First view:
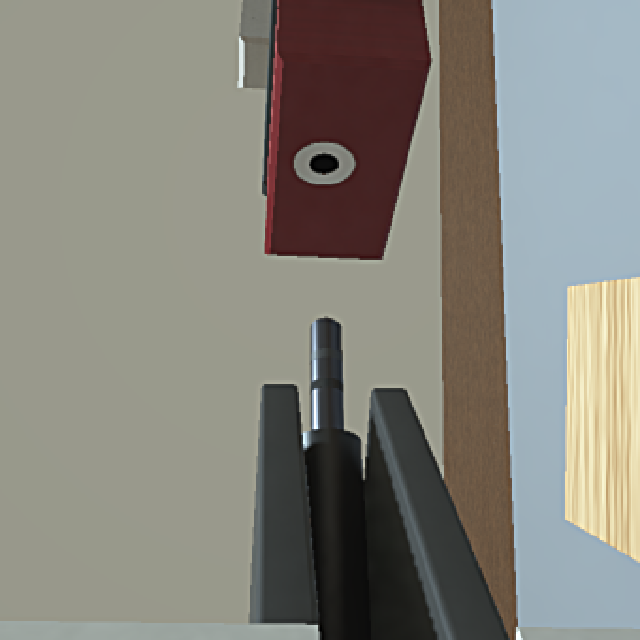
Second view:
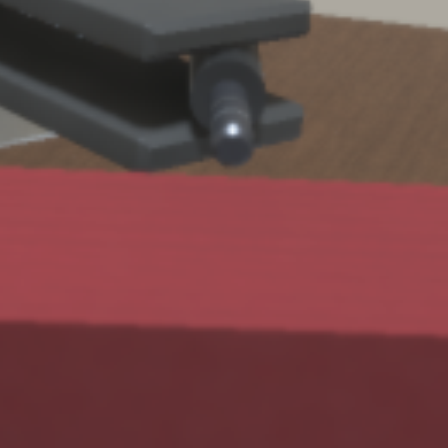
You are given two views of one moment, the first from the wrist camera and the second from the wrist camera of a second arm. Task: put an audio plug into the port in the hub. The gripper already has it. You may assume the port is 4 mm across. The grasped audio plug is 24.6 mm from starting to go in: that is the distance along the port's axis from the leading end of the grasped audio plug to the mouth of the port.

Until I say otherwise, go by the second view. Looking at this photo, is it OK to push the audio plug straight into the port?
Yes. It's lined up and straight, so guide it straight in.
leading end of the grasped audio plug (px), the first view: [325, 323]
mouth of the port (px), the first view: [324, 164]
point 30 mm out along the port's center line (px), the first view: [327, 366]
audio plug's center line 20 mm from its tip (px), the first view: [328, 503]
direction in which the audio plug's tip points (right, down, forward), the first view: [-0.01, -0.76, 0.65]
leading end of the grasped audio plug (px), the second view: [232, 149]
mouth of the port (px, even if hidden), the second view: [245, 280]
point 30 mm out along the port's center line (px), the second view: [230, 129]
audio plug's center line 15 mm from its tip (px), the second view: [227, 94]
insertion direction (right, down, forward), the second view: [0.06, 0.18, -0.98]
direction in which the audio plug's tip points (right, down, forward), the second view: [0.06, 0.18, -0.98]
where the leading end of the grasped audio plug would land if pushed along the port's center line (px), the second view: [245, 278]
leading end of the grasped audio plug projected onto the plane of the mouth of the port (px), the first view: [322, 163]
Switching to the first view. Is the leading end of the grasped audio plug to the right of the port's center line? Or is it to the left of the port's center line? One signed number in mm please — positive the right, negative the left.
-0.2
